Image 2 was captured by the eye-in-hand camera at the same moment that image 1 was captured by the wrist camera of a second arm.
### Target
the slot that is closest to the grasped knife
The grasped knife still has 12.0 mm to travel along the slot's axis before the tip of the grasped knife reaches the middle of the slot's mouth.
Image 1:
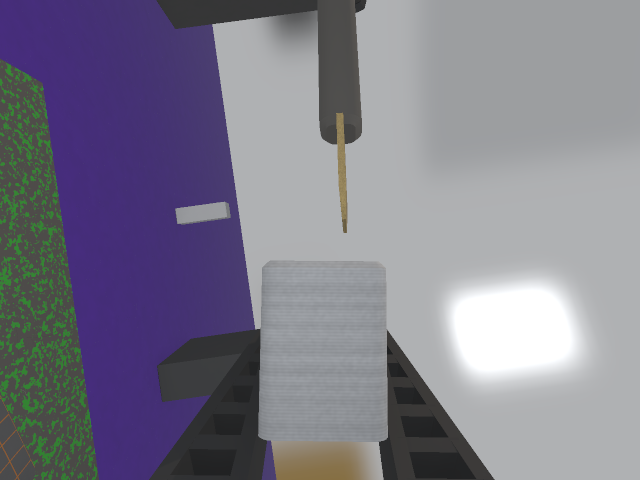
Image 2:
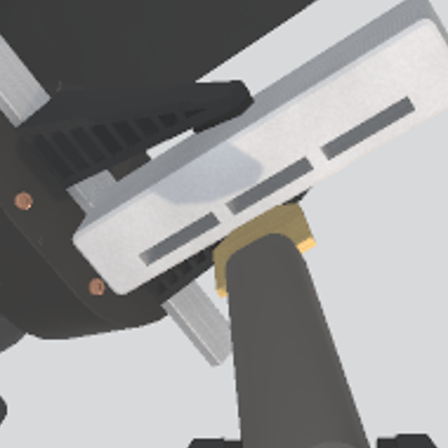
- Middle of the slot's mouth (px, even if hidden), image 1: (339, 269)
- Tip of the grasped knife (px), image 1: (344, 226)
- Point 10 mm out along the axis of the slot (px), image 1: (339, 234)
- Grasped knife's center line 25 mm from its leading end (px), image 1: (341, 150)
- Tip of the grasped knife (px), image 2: (255, 219)
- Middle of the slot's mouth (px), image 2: (268, 186)
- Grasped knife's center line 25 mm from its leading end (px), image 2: (263, 257)
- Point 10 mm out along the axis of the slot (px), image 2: (264, 204)
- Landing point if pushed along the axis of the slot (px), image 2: (261, 197)
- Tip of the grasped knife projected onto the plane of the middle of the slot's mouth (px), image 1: (344, 268)

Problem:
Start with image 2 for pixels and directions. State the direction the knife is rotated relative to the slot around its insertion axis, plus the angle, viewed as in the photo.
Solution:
clockwise, 5°

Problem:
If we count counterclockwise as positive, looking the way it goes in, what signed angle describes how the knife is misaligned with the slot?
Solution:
-5°

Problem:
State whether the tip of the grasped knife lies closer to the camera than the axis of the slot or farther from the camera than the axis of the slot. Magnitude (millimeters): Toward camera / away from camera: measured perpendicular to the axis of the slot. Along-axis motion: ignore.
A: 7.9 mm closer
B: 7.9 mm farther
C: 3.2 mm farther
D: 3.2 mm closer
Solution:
C

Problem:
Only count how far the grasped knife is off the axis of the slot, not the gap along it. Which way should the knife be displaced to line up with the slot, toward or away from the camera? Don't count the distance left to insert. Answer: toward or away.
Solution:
toward

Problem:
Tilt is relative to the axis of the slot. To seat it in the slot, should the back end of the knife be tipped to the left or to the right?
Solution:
left

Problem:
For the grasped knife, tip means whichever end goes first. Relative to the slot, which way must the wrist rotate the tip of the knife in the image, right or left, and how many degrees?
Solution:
Right, 8 degrees

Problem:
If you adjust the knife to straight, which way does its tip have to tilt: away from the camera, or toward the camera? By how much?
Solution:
Toward the camera, 11 degrees

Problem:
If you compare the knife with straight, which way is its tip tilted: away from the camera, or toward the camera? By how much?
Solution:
Away from the camera, 11 degrees

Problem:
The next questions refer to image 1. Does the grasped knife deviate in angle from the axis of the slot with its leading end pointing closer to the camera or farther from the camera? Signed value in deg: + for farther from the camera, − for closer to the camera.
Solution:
-13

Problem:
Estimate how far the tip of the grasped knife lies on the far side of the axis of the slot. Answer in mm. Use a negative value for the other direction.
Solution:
-3.1
